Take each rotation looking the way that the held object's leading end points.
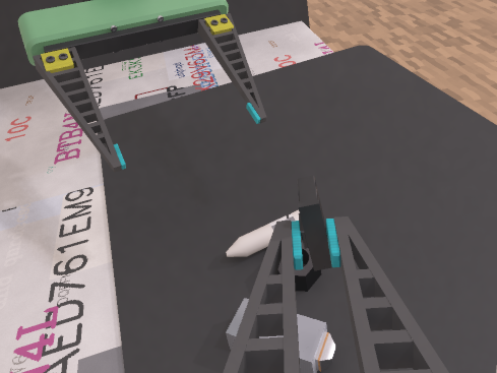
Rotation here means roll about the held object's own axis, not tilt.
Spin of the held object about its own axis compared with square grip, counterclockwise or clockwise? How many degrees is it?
counterclockwise, 8.4°
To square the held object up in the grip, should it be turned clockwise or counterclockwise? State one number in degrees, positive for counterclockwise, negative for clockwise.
-8.4
